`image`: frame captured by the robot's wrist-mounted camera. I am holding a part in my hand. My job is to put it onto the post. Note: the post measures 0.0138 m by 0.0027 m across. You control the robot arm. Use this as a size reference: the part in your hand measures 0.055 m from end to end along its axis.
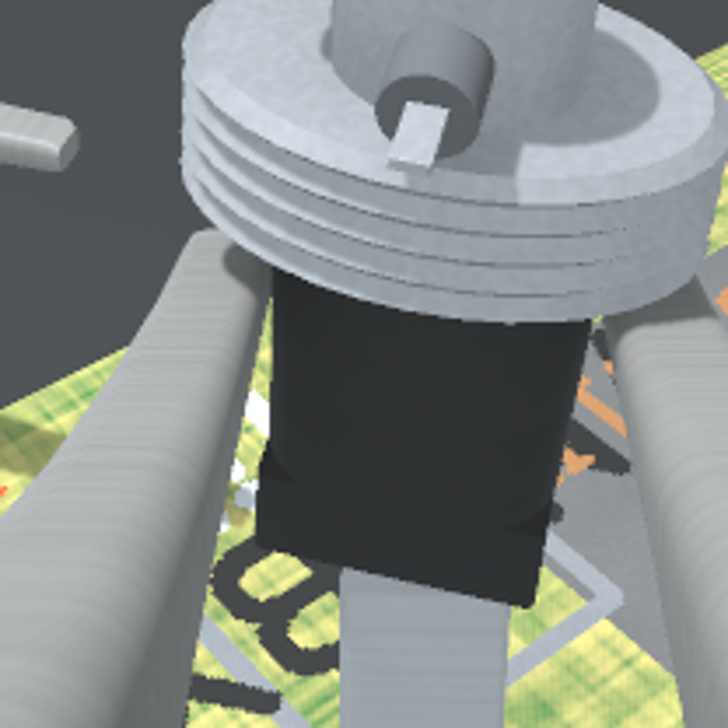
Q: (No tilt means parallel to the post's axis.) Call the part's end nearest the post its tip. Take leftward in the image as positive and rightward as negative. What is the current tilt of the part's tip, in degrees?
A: 3°
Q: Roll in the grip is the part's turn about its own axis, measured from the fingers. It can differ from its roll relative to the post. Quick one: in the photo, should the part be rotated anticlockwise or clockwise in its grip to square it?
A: It should be rotated anticlockwise in its grip.
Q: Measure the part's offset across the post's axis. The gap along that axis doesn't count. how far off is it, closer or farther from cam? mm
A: closer, 4.2 mm
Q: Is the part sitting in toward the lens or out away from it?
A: in
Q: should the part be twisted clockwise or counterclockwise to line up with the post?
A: counterclockwise
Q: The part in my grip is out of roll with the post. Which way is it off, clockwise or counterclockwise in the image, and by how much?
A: Clockwise, by 11°.
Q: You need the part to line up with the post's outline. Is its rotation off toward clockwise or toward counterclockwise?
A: It's off toward clockwise.
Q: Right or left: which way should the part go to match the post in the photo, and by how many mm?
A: Right, 1.8 mm
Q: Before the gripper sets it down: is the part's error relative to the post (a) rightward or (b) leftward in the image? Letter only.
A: b
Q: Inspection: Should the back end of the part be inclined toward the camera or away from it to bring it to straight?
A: The back end should be inclined 4° away from the camera.
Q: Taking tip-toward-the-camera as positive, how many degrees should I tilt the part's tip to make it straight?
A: 4 degrees
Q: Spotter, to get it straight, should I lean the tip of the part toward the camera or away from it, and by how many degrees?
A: Toward the camera, 4°
